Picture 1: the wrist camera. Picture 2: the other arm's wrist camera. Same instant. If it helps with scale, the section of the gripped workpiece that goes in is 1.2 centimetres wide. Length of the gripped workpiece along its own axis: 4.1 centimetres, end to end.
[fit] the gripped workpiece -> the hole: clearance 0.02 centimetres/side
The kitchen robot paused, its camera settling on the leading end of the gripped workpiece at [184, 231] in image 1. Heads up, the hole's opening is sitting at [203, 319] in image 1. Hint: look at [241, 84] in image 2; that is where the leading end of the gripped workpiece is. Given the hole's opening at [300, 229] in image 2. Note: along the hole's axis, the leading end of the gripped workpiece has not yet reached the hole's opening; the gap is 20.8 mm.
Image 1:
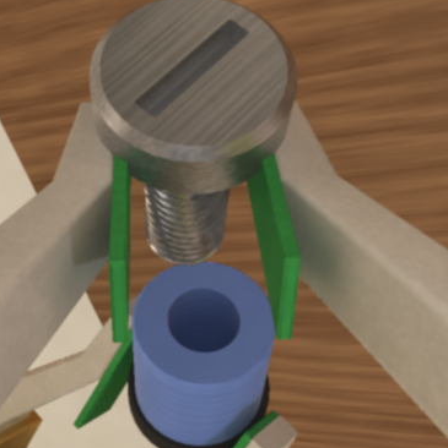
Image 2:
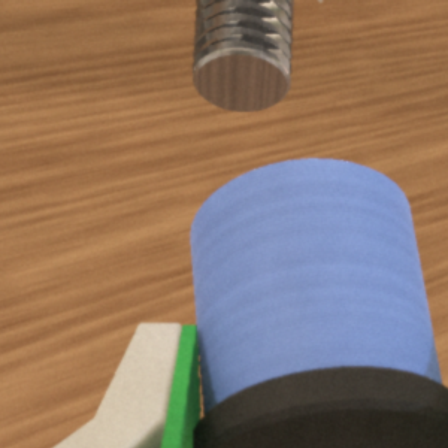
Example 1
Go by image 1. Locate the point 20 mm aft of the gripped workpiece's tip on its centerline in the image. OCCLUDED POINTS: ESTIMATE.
[188, 165]

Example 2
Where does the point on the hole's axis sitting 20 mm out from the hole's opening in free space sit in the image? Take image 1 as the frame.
[209, 251]

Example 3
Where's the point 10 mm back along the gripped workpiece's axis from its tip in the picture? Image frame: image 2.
[244, 13]

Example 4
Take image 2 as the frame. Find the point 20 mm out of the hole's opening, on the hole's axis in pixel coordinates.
[282, 89]

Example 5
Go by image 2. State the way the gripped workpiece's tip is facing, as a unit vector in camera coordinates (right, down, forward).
[-0.03, 0.96, -0.29]

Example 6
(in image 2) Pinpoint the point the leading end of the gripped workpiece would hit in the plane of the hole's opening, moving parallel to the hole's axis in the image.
[257, 230]

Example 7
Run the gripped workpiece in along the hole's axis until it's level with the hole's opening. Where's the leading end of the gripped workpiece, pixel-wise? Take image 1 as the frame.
[181, 303]

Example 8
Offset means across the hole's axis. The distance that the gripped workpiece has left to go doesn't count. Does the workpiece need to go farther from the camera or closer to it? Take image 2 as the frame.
Farther from the camera, by 0.8 mm.

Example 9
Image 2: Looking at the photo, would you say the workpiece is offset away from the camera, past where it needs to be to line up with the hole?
No

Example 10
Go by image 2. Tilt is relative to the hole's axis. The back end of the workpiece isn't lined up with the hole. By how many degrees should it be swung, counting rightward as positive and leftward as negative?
-8°

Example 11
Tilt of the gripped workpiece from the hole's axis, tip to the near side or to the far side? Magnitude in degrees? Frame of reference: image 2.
7 degrees to the far side

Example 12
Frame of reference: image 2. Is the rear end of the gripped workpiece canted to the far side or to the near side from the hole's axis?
Near side
